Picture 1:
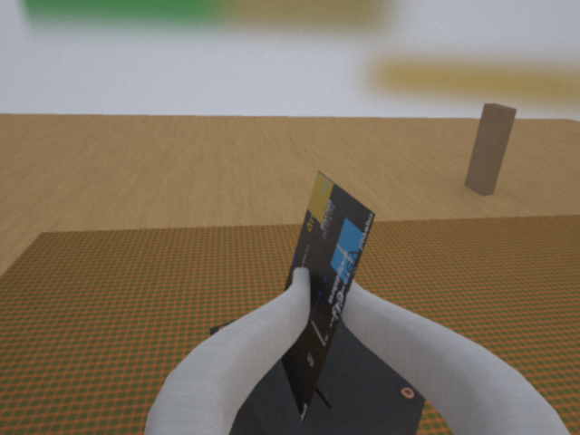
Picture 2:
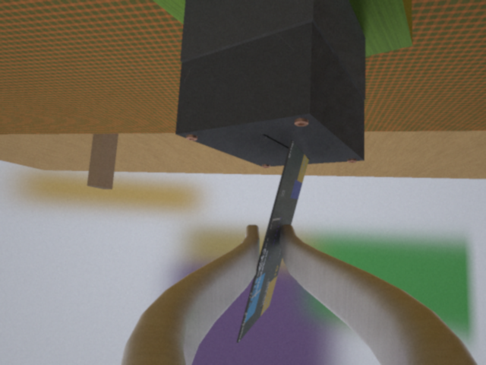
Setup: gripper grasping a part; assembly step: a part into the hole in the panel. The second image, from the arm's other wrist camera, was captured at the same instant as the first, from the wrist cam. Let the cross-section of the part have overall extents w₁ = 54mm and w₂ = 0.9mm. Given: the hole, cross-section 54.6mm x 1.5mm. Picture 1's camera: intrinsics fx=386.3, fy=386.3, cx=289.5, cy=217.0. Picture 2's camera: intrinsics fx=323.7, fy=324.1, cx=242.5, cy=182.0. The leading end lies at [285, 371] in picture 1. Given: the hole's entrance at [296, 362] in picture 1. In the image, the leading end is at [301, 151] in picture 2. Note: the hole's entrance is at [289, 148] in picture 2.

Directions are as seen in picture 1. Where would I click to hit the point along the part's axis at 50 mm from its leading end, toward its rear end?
[316, 272]
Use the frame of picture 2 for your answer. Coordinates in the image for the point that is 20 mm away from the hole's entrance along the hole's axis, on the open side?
[287, 186]
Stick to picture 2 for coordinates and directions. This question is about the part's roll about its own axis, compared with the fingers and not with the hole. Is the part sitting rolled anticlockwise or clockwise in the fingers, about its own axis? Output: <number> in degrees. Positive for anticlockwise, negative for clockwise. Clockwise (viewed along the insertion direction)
17
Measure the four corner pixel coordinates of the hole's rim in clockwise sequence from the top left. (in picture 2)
[262, 134], [265, 134], [309, 158], [307, 159]
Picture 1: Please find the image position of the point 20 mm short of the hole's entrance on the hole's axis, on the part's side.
[298, 329]
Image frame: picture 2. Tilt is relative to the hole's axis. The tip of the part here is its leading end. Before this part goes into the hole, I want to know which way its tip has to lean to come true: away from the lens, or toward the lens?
Away from the lens
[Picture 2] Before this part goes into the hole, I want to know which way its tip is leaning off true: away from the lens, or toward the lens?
Toward the lens
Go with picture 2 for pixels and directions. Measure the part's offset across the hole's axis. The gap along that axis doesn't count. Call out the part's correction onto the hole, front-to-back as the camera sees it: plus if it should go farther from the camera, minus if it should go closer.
+7.8 mm
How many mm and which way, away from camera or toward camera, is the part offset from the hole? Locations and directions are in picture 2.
7.8 mm toward the camera.
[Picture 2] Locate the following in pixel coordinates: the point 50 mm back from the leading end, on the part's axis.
[274, 250]
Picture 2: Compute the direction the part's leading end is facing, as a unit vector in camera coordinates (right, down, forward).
[0.26, -0.97, -0.01]
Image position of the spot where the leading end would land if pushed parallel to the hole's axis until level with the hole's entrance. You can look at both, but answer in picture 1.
[285, 376]
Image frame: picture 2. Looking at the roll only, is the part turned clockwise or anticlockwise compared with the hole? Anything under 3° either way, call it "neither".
Clockwise
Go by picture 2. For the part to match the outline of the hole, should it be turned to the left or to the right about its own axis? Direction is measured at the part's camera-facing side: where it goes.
Left
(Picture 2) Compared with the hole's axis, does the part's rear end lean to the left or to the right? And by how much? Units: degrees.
Left, 13°
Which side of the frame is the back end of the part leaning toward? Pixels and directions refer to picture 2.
Left
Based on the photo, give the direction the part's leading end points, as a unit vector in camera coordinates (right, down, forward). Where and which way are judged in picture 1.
[-0.25, 0.92, 0.29]
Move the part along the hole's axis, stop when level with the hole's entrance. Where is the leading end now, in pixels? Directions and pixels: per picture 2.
[301, 144]
